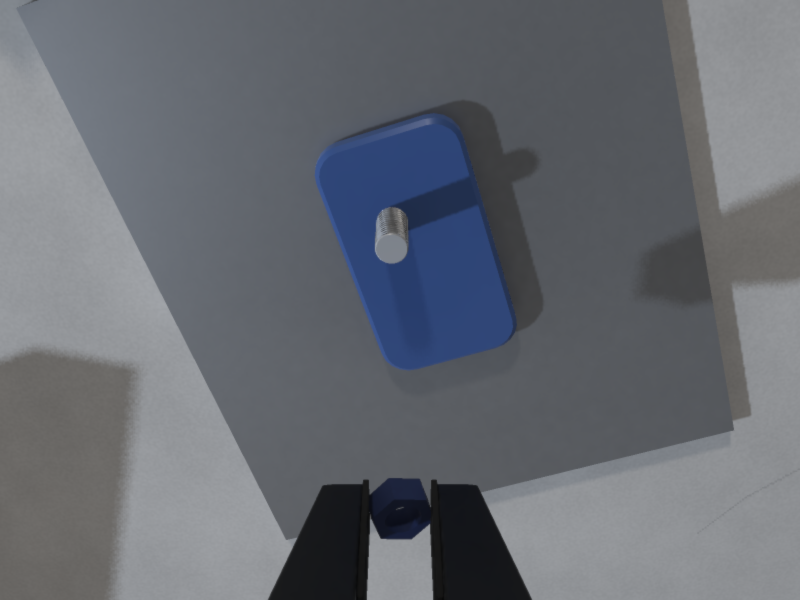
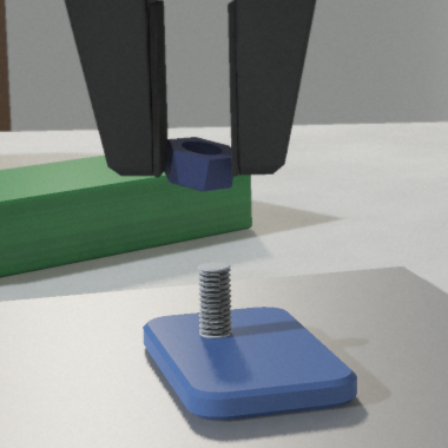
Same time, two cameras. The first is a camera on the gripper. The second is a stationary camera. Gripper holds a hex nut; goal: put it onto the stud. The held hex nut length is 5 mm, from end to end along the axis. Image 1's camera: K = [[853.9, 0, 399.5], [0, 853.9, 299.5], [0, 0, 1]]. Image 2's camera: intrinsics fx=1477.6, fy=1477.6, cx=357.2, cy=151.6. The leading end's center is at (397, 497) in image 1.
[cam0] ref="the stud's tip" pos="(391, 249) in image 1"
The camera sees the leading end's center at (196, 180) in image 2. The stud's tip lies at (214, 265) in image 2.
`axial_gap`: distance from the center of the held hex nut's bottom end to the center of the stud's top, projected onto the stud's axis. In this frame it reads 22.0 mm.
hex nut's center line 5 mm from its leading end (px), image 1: (403, 519)
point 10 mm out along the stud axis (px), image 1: (391, 274)
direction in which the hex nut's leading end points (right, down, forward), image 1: [-0.20, -0.56, 0.80]
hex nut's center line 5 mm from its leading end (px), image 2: (202, 148)
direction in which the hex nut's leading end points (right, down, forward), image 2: [-0.19, 0.94, 0.27]
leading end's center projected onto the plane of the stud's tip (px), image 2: (200, 321)
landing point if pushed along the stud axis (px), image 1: (397, 421)
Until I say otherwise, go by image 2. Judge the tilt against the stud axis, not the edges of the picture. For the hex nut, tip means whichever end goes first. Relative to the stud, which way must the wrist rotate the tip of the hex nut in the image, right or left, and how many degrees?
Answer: Right, 11 degrees
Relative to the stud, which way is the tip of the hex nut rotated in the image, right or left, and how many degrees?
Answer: Left, 11 degrees
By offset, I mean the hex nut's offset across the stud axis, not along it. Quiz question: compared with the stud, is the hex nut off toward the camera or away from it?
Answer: Toward it
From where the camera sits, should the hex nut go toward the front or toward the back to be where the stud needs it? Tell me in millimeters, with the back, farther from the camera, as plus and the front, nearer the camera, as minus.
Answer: +36.7 mm
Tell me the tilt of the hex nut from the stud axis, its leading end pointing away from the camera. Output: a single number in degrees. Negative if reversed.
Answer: 8
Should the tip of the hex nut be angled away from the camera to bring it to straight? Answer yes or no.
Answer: no
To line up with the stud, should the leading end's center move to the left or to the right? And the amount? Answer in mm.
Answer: 2.5 mm right
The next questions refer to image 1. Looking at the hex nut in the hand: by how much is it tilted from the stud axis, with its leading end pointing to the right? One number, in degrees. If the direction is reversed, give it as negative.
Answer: -12
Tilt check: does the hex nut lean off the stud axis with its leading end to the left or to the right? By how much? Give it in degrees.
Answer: 12° left
